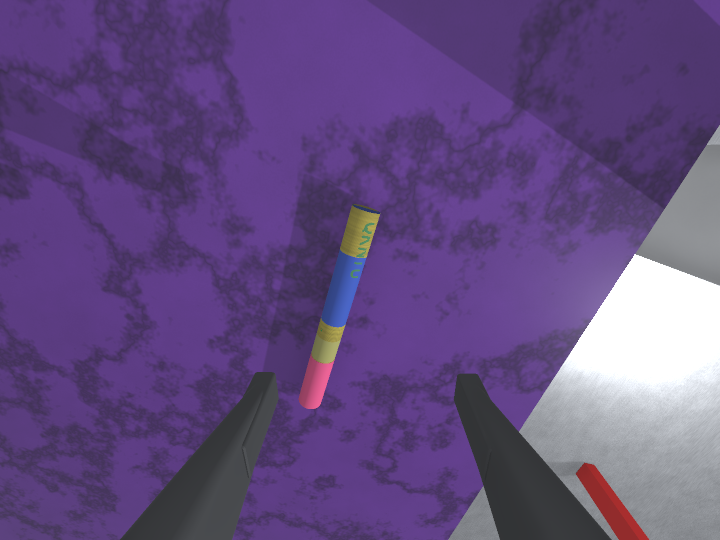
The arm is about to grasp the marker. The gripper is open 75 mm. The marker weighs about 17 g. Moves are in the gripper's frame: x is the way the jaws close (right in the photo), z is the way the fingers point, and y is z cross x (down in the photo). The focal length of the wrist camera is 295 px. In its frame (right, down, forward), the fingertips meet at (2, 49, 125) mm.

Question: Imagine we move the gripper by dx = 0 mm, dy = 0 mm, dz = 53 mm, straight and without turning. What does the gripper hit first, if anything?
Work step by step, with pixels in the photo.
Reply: Path of the gripper's tip: (365, 386) to (365, 320)
Height above the table: 70 mm to 18 mm
Nothing is in the way.
Answer: Nothing
